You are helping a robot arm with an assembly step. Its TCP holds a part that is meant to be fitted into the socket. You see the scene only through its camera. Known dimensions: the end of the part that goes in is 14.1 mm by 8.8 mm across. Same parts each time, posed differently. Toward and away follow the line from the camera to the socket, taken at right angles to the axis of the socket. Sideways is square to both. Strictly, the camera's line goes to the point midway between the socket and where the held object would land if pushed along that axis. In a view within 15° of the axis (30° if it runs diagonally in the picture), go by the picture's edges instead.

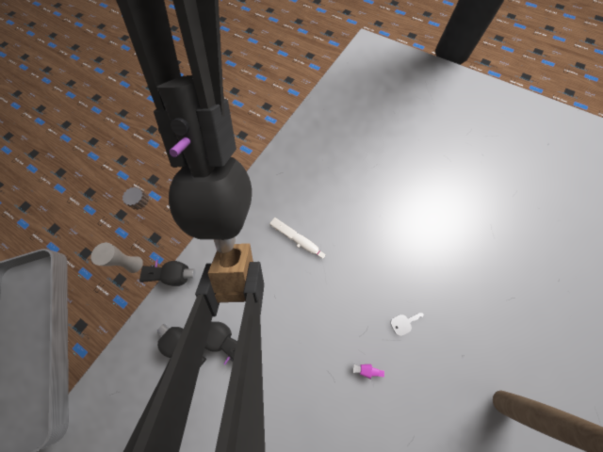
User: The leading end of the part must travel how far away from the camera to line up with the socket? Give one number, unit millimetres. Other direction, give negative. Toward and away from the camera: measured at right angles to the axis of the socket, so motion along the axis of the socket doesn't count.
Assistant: -1.9
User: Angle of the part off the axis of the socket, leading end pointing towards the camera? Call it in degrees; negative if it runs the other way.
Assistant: -3.0
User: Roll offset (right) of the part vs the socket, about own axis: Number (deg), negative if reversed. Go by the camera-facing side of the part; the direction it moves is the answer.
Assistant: -3.4
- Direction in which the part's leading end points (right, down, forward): [0.03, 0.79, 0.61]

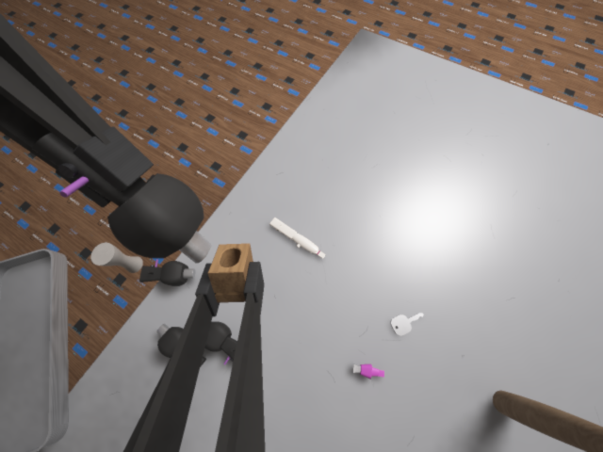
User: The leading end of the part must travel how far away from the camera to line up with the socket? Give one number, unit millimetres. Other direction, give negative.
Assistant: -5.6
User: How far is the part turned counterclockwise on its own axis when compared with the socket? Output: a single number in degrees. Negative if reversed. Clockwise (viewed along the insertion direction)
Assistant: -7.0
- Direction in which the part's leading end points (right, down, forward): [0.57, 0.67, 0.48]

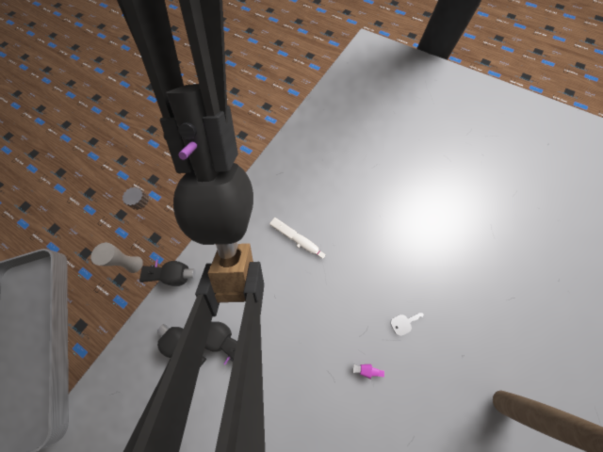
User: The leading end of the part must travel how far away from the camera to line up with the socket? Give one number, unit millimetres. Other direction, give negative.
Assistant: 0.0
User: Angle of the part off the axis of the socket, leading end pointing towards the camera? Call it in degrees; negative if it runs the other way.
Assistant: 0.0
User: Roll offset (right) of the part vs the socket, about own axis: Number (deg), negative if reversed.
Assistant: 0.0
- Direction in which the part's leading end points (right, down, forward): [0.03, 0.82, 0.57]
